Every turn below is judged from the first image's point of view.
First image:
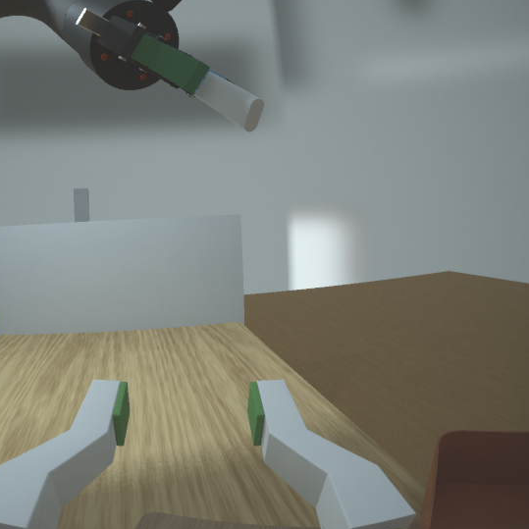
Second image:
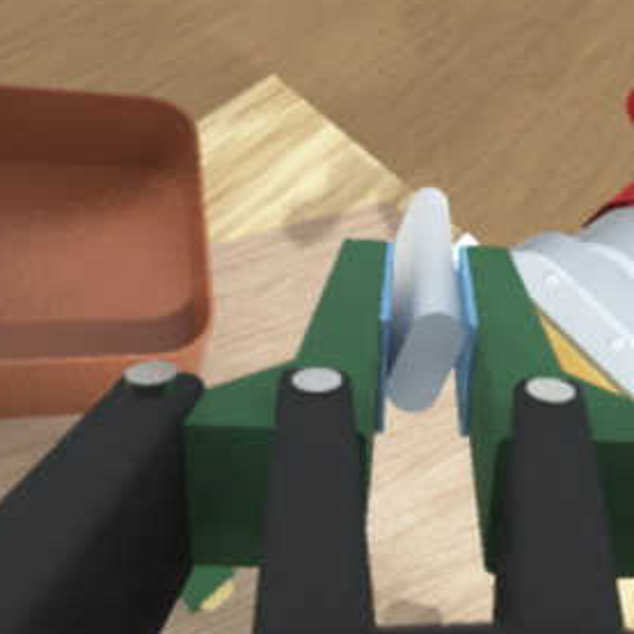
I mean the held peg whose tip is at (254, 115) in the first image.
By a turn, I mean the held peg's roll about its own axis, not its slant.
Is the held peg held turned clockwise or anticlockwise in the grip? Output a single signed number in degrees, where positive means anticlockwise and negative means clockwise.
19
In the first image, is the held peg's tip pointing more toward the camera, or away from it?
Toward
